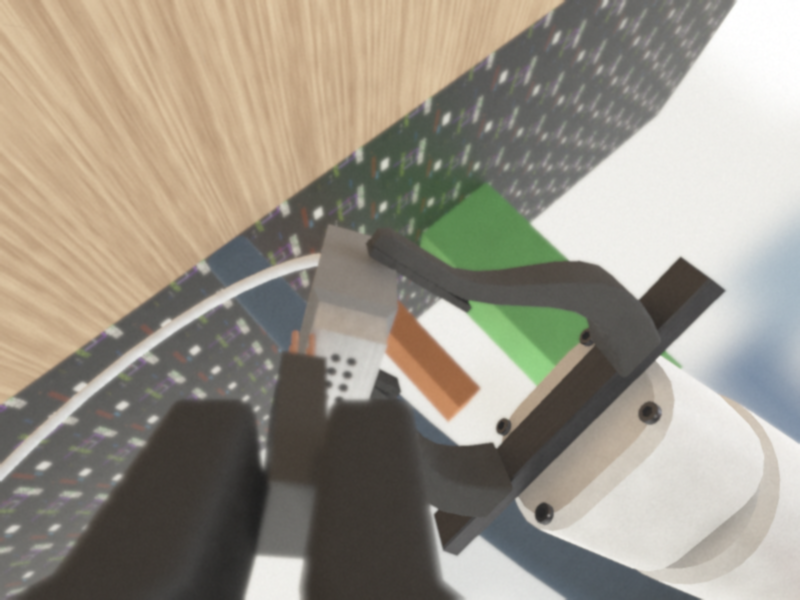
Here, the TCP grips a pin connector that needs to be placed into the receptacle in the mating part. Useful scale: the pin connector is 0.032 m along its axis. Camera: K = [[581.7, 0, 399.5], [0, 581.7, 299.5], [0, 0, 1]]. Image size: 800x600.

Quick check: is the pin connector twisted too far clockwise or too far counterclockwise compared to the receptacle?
counterclockwise
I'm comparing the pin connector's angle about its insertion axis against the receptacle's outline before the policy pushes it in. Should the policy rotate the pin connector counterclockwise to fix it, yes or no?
No.
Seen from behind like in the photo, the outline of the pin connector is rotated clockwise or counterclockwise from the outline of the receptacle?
counterclockwise
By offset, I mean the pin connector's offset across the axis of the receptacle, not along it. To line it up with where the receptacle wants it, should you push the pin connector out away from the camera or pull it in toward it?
Push out
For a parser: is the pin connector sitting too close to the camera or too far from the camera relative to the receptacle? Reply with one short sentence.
It is too close to the camera.
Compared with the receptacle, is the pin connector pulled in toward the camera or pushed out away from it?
Pulled in
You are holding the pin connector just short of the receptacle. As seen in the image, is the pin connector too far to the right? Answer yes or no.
No
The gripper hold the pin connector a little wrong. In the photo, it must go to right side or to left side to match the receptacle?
Right side
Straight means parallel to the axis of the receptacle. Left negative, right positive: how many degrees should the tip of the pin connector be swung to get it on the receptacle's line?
5°
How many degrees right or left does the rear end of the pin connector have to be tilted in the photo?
5° left.
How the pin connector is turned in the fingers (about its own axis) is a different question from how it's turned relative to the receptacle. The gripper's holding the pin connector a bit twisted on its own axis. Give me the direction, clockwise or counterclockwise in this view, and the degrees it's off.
Clockwise, 15°
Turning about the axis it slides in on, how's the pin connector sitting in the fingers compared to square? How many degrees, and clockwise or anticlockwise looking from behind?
15 degrees clockwise
